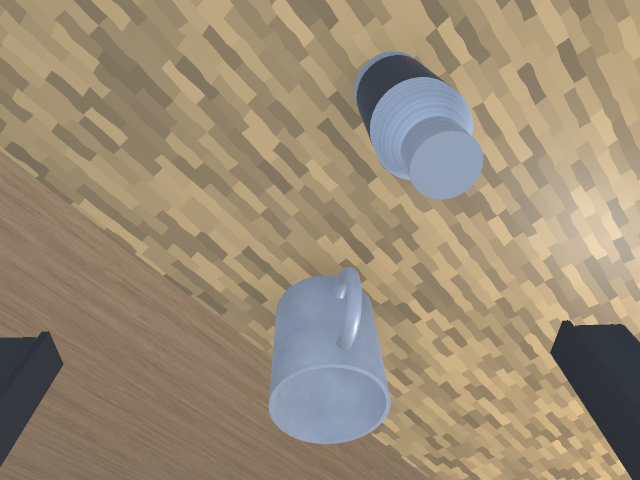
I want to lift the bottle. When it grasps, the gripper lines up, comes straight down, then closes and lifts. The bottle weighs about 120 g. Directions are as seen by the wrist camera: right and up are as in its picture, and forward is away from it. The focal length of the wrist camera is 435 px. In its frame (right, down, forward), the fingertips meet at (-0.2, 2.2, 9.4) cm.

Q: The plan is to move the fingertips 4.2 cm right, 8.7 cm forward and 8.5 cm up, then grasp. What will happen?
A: A finger catches its edge, and pushes it aside.

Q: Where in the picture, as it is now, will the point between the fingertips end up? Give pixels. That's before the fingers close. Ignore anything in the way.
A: (416, 89)

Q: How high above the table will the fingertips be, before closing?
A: 9.7 cm

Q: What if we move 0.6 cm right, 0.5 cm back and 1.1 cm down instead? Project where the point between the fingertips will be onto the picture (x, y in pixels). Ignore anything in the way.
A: (337, 400)

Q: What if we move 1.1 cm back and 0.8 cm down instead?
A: (308, 396)
